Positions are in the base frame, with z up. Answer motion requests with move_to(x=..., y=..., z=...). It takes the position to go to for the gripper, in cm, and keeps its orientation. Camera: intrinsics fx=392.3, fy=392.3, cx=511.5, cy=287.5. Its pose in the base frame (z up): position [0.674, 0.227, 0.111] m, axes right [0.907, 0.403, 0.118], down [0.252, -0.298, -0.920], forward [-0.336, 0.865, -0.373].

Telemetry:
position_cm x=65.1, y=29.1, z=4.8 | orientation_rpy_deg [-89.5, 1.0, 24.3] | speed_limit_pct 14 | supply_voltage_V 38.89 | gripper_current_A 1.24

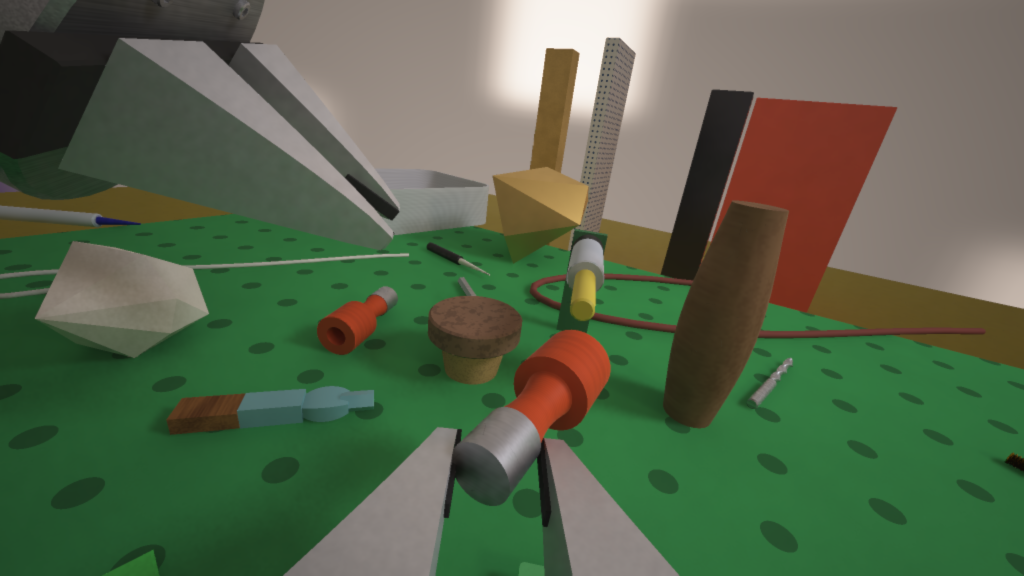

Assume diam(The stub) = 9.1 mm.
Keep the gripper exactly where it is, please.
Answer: move_to(x=65.1, y=29.1, z=4.8)
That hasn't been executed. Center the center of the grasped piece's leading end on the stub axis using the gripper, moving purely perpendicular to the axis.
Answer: move_to(x=65.1, y=29.1, z=5.2)
